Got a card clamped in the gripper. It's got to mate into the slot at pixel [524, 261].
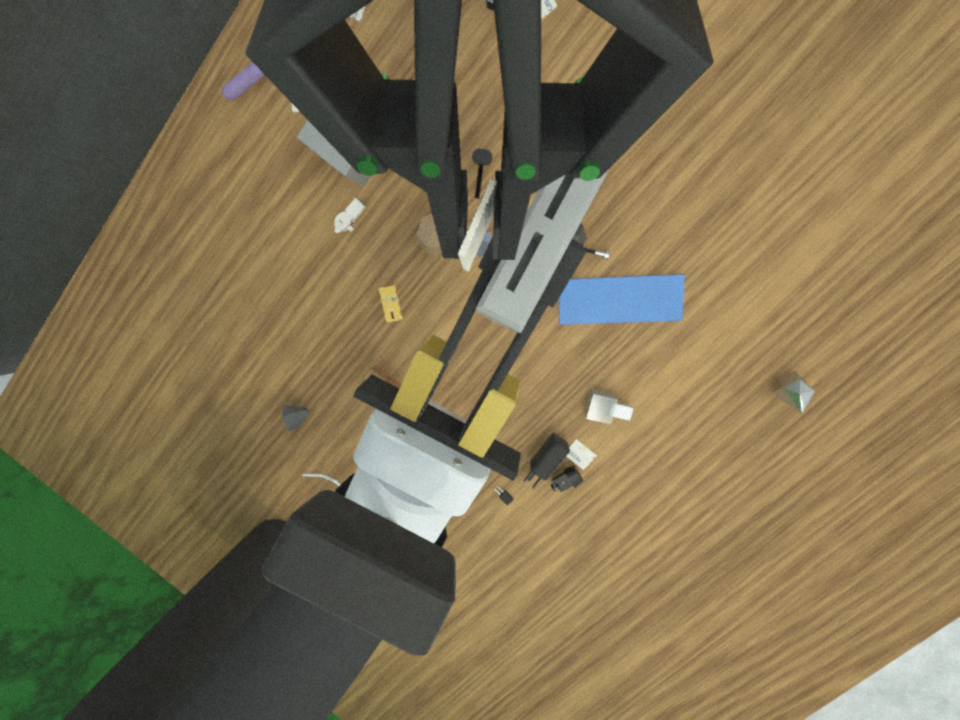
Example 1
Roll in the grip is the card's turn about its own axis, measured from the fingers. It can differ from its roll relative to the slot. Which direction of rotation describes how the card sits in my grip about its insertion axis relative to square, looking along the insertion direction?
Clockwise

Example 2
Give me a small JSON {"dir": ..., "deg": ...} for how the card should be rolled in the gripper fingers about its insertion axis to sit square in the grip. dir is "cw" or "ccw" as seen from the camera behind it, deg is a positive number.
{"dir": "ccw", "deg": 22}

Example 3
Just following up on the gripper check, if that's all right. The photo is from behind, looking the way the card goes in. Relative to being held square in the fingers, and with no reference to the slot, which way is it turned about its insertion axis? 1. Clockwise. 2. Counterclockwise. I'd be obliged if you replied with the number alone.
1

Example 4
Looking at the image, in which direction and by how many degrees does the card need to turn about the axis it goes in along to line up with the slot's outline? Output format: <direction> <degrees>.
clockwise 4

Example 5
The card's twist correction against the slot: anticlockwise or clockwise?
The twist correction is clockwise.

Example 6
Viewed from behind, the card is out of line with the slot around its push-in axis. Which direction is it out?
Counterclockwise

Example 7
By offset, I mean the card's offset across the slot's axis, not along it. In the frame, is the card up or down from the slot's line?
It's up from the line in the frame.

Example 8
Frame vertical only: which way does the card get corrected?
Toward the bottom

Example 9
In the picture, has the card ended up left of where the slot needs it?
Yes
